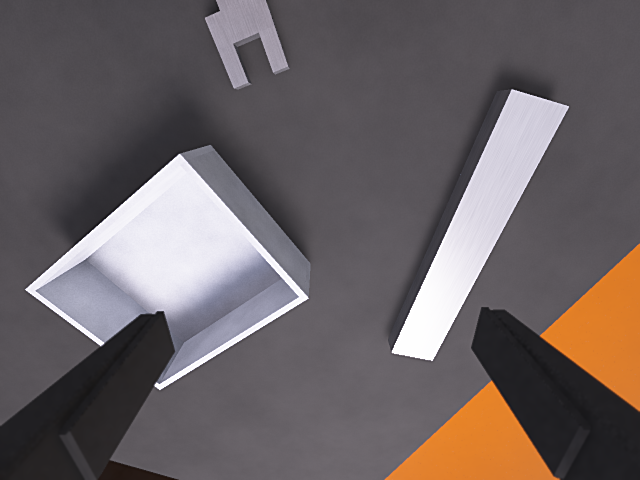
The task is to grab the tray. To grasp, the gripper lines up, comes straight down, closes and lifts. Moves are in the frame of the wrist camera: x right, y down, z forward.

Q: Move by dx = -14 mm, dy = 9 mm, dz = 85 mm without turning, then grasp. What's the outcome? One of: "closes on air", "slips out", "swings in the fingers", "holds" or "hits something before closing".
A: closes on air
